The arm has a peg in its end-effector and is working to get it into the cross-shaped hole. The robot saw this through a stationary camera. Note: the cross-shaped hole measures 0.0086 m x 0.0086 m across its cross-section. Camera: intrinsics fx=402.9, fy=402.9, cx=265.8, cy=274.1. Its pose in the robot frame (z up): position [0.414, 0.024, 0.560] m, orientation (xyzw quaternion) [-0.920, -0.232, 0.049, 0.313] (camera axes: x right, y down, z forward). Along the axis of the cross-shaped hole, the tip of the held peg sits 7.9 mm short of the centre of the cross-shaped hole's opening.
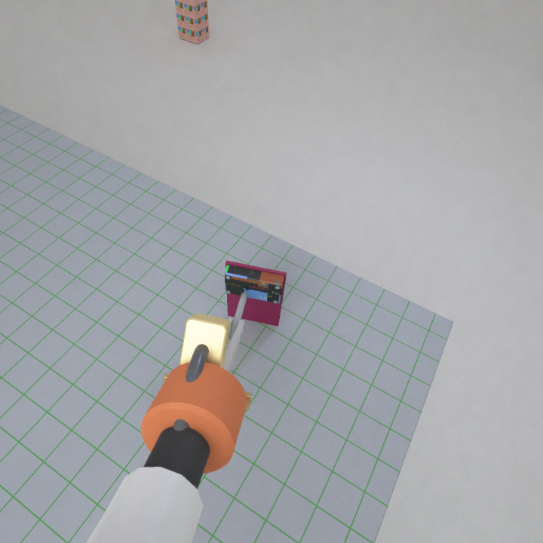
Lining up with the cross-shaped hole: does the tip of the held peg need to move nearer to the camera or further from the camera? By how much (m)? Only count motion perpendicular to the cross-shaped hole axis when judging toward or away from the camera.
Unclear from this view: somewhere between 0.0090 m nearer and 0.0020 m further. A closer look or another angle would help.
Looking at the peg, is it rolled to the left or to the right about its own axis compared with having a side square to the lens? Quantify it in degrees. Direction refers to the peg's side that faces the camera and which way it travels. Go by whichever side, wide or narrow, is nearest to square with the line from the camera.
Can't tell exactly from this view: probably between 22 degrees left and 46 degrees right. I'd look again from closer, or from another side.
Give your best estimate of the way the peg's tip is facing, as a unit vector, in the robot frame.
[-0.26, 0.96, 0.01]
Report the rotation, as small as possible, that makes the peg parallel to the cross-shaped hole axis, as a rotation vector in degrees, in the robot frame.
[-1, 0, 0]
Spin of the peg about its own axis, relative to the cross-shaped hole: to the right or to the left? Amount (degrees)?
Hard to tell from this view: somewhere between 17 degrees left and 51 degrees right. A closer look or another angle would help.
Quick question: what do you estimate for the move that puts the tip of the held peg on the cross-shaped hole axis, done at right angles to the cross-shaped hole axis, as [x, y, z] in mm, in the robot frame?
[0.0, 0.0, 0.0]
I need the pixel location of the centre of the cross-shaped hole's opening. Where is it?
(246, 289)
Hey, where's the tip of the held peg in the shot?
(244, 293)
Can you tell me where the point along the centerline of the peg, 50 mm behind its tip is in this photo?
(235, 325)
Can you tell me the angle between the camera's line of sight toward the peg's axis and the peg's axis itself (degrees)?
58 degrees
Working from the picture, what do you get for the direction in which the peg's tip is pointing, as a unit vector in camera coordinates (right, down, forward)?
[0.21, -0.78, 0.59]
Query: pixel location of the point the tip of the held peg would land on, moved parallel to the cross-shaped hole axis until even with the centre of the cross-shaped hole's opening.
(246, 289)
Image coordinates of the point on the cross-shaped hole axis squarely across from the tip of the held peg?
(244, 293)
